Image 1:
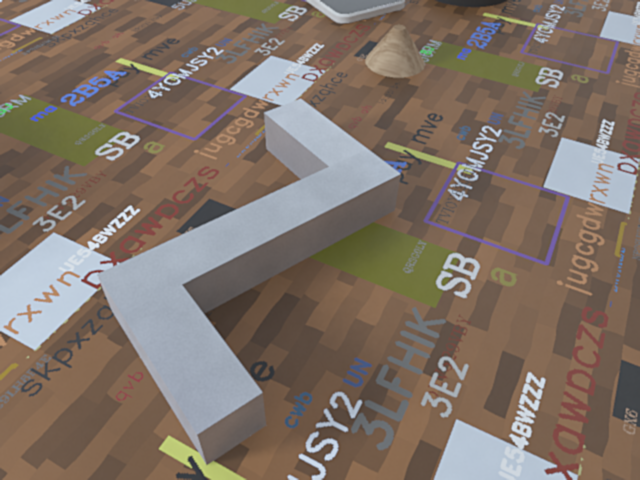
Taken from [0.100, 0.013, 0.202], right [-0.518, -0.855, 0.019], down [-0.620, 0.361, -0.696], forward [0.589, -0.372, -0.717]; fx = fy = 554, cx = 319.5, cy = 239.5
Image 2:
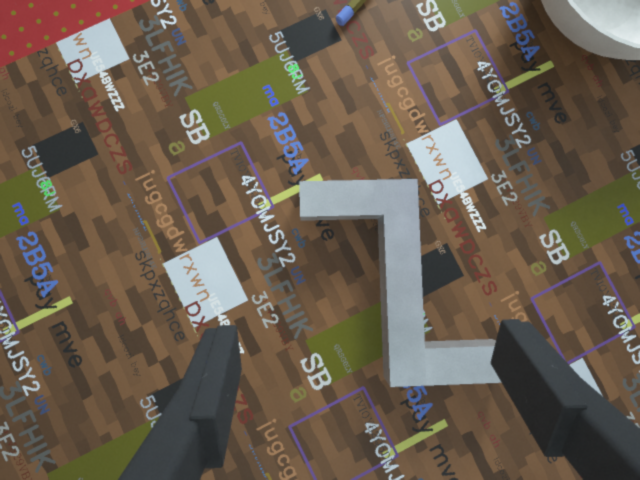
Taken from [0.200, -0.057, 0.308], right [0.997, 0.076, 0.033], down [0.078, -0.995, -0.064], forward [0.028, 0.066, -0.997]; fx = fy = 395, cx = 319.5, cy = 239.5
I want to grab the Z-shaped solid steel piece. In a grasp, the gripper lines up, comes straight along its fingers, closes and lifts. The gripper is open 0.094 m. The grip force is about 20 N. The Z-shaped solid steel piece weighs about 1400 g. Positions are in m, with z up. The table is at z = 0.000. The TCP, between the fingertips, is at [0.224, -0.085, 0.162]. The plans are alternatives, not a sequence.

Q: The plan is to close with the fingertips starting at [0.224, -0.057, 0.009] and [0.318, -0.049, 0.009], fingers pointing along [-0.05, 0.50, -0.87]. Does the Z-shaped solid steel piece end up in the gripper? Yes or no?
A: Yes

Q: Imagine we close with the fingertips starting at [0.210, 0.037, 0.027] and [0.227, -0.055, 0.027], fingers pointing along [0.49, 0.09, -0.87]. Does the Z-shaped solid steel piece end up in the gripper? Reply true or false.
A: false

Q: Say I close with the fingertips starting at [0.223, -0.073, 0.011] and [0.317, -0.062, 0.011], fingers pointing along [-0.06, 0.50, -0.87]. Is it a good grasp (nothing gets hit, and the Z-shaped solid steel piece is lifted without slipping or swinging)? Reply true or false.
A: true

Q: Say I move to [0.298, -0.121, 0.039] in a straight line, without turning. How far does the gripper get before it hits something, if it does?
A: All the way

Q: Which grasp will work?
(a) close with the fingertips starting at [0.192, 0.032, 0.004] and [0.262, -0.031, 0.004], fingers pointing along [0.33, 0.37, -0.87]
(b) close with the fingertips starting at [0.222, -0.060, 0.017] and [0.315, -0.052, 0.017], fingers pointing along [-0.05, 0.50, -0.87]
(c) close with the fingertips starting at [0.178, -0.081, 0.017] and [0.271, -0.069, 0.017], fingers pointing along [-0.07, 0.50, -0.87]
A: (b)

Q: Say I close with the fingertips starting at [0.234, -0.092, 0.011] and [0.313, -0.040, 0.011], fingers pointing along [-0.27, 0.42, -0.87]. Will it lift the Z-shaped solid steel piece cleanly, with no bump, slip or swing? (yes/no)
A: no

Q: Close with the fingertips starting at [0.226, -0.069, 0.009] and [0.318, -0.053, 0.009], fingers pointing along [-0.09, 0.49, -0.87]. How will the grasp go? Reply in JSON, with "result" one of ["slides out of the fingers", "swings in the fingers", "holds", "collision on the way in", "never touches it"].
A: {"result": "holds"}

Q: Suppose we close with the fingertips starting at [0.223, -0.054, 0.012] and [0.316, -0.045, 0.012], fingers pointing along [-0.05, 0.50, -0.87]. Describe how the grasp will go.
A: It's held firmly, and lifts cleanly.

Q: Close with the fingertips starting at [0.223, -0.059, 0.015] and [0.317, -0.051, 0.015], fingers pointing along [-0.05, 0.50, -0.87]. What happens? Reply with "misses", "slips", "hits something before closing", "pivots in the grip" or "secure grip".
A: secure grip
